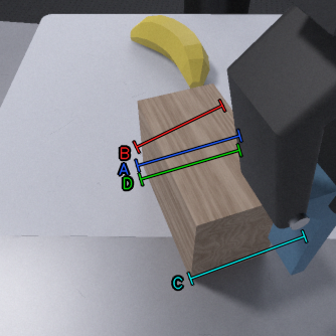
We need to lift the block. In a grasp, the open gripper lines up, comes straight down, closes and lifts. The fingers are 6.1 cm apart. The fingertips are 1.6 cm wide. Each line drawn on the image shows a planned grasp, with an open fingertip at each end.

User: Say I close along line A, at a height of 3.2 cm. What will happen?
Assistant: It's held firmly, and lifts cleanly.
